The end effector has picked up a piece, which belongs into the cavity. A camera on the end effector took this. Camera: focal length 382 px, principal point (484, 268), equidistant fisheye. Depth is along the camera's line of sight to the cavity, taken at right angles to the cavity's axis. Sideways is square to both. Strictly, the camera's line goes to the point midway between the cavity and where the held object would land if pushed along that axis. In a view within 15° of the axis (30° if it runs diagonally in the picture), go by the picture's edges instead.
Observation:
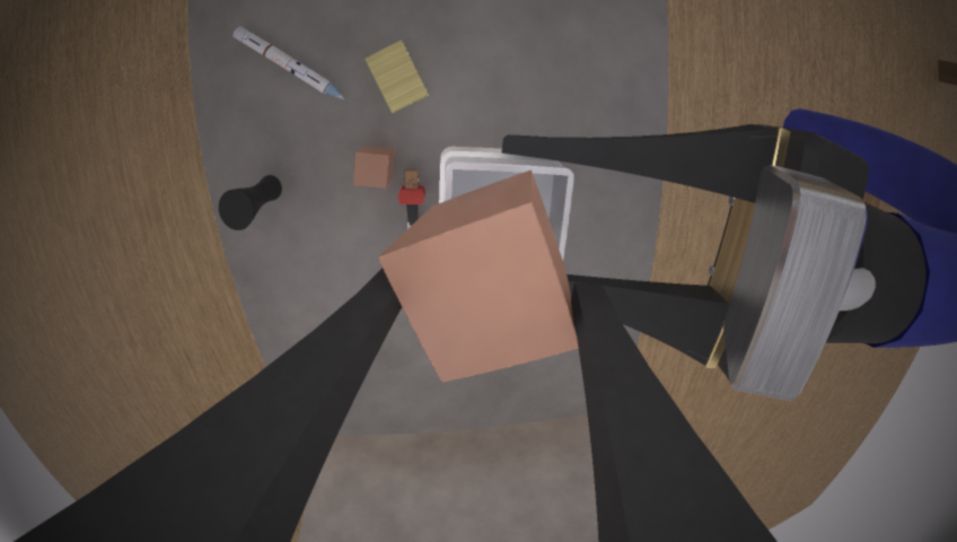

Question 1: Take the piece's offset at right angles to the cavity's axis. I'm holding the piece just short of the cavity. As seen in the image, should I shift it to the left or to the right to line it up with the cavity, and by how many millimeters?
To the right, 3.1 mm
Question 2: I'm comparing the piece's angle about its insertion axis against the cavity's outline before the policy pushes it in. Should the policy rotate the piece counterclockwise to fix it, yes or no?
No.
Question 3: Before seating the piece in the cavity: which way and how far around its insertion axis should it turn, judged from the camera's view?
clockwise 25°
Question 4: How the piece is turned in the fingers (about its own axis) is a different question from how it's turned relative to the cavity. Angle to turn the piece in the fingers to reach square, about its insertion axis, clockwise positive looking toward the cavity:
+25°
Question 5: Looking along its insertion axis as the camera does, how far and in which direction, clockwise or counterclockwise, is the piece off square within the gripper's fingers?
It's 25° counterclockwise off square in the fingers.
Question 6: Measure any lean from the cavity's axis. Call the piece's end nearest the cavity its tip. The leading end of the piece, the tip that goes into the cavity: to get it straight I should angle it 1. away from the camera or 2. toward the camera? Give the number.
2
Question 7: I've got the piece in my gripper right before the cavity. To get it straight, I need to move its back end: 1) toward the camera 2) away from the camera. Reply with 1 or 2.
2
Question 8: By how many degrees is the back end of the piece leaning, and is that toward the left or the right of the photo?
11°, toward the left.
